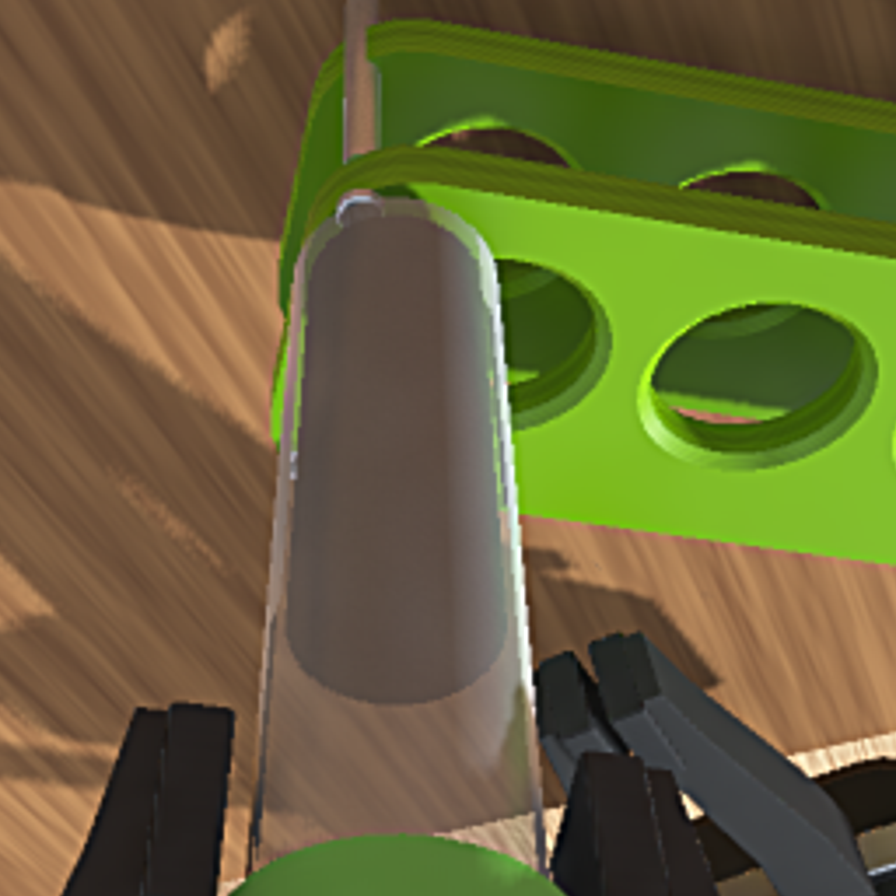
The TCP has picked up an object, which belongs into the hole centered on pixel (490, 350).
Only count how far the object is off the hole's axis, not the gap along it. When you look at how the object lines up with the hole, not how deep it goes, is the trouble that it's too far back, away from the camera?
No

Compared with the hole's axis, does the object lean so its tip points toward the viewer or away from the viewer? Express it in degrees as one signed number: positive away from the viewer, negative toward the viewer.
+9

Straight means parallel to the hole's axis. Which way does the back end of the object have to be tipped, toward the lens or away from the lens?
Away from the lens
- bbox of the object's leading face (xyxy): [303, 202, 486, 358]
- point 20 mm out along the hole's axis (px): (497, 457)
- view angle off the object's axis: 32 deg
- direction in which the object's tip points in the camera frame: [0.01, -0.65, 0.76]
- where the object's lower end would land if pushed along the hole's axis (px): (394, 263)
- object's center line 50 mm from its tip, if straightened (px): (399, 587)
